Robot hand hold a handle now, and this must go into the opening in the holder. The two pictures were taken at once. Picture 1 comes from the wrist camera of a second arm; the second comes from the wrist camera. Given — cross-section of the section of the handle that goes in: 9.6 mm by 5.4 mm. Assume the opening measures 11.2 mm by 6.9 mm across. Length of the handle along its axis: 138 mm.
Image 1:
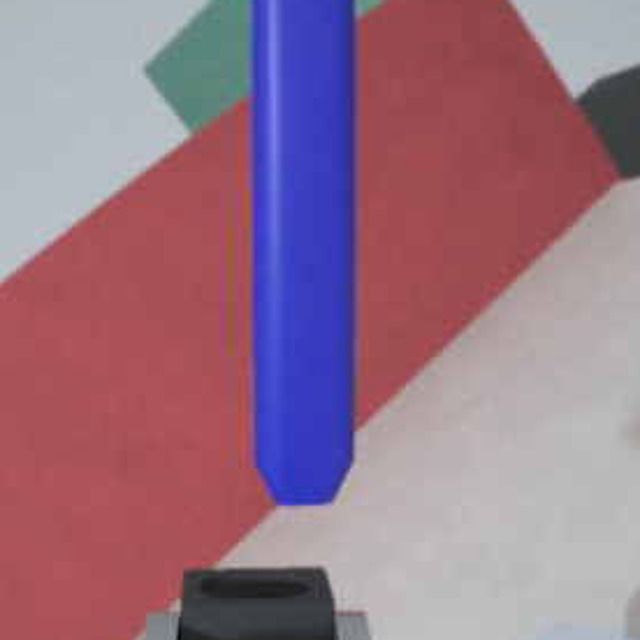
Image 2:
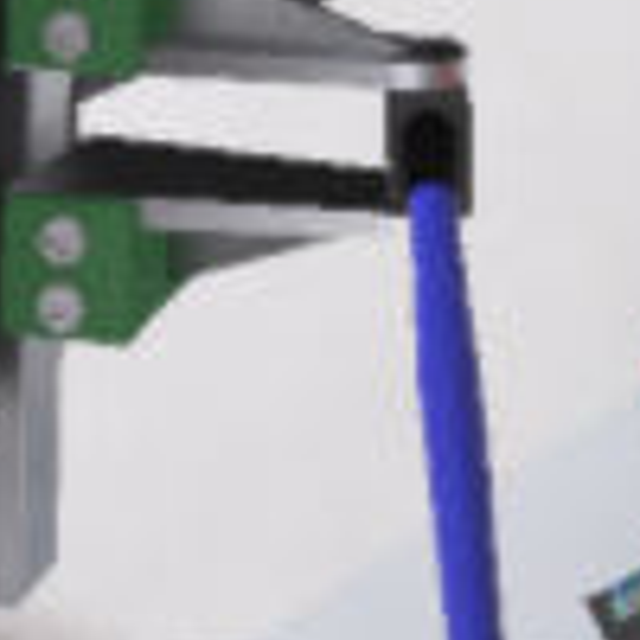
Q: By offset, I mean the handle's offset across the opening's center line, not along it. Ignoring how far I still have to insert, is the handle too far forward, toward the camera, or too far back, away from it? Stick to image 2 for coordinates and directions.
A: It's too far back.

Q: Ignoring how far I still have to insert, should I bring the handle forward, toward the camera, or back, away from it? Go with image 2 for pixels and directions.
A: I should bring it forward.

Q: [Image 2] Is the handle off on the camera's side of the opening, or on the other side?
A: the other side
